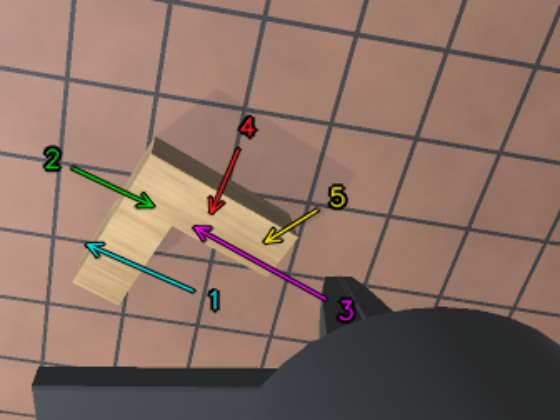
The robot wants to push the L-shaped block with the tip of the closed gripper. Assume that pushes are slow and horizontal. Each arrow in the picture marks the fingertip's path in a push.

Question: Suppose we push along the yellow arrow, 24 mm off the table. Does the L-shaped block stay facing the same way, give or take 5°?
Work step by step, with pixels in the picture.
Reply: The push goes from (317, 210) to (265, 241).
In the picture, it goes mostly left.
The center of mass is at (175, 220). Projected to the push's height, it's at (175, 229).
The push's line passes below the center of mass.
Pushing left, below the center of mass, turns it clockwise.
Answer: No.
